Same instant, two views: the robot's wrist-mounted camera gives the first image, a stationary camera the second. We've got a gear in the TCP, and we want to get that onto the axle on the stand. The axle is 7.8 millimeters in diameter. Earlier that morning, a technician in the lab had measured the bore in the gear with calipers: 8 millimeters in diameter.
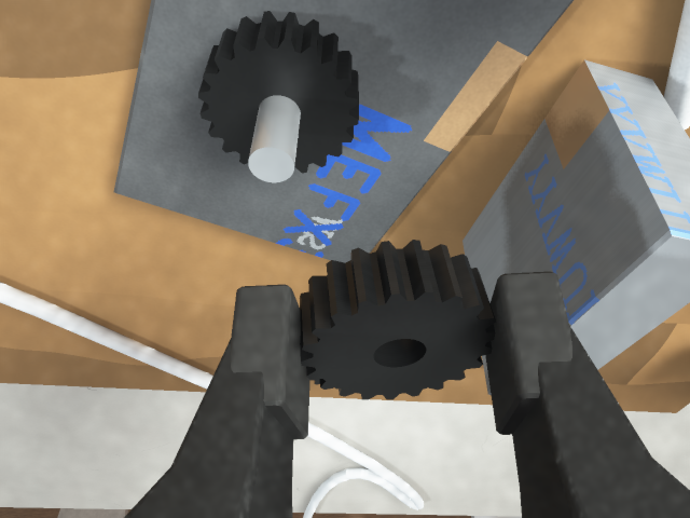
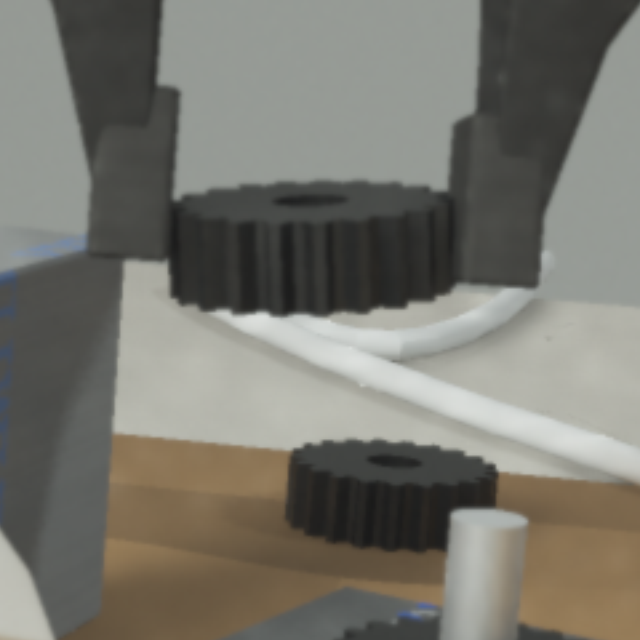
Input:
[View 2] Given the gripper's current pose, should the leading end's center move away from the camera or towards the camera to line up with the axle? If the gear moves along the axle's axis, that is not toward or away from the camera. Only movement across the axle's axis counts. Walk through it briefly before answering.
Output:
View 2: leading end at [313, 289], axle at [489, 518]
View 1: leading end at [390, 303], axle at [271, 165]
Let g be the gap along the axis, d the offset away from view 2's camera, and s the offset to the right in view 2
s ≈ -20.1 mm
In view 2 it looks 22.0 mm out along the axis: 0.97 g + 0.23 d + 0.01 s = 22.0
In view 1 it looks 18.4 mm out along the axis: 0.66 g + 0.73 d + 0.17 s = 18.4
Solving: g = 20.1 mm, d = 11.7 mm
Answer: Towards
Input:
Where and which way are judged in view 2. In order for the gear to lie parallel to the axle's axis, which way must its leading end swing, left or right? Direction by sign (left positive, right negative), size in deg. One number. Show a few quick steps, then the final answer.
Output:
Leading end at [313, 289]
10 mm back along its center line: [310, 195]
If it were straight, that would be at [321, 195]
The difference has a component of 10.5 px left
At about 9.64 px/mm, that's 10.5 / 9.64 = 1.1 mm
Its tail end leans asin(1.1 / 10) = 6° that way, so its leading end points right
Answer: 6
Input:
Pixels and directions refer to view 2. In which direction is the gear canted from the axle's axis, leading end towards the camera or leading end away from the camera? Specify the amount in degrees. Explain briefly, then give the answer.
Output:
Leading end at [313, 289]
10 mm back along its center line: [310, 195]
If it were straight, that would be at [321, 195]
The difference has a component of 0.4 px towards the camera
At about 1.22 px/mm, that's 0.4 / 1.22 = 0.3 mm
Its tail end leans asin(0.3 / 10) = 2° that way, so its leading end points away from the camera
Answer: Away, 2°
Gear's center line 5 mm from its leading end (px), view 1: [395, 328]
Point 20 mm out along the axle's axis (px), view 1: [257, 256]
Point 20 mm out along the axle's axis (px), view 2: [507, 325]
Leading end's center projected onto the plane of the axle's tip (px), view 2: [298, 476]
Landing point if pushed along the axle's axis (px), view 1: [386, 214]
